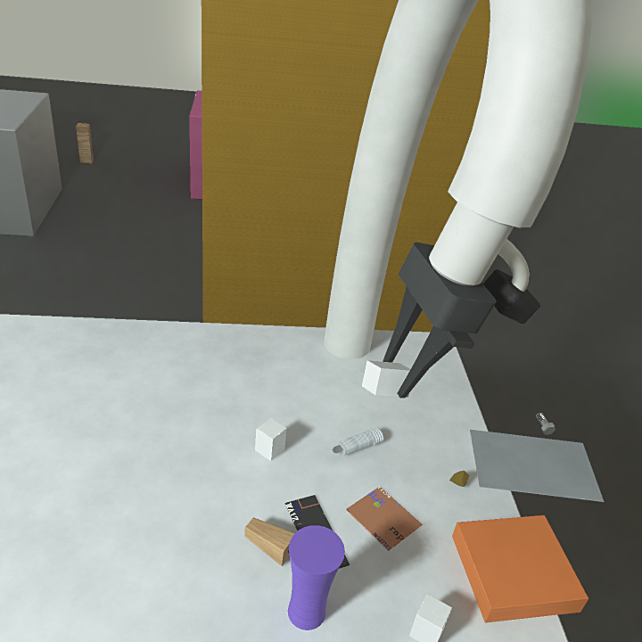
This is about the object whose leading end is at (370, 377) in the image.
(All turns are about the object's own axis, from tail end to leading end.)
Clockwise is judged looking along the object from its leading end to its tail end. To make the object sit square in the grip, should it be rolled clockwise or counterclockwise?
Clockwise
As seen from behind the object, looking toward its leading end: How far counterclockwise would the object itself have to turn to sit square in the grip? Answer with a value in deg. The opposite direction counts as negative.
25
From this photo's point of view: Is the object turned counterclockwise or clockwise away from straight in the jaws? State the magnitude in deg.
25 degrees counterclockwise
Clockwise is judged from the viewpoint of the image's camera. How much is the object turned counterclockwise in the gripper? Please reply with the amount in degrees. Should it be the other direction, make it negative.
25
